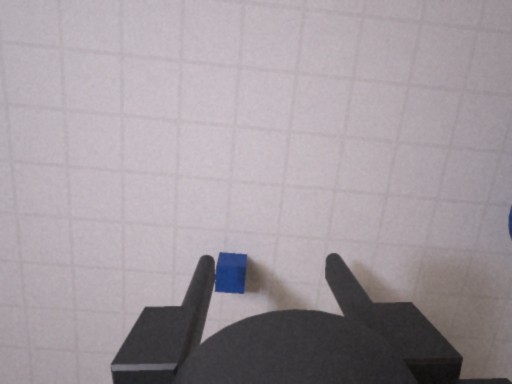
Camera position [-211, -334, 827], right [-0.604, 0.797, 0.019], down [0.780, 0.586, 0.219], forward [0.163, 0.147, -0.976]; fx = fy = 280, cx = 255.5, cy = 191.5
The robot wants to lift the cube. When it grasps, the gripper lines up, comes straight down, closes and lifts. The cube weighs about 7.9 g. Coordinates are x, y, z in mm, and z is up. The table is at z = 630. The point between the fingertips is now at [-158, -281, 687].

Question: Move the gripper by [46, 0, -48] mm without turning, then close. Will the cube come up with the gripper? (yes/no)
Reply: yes
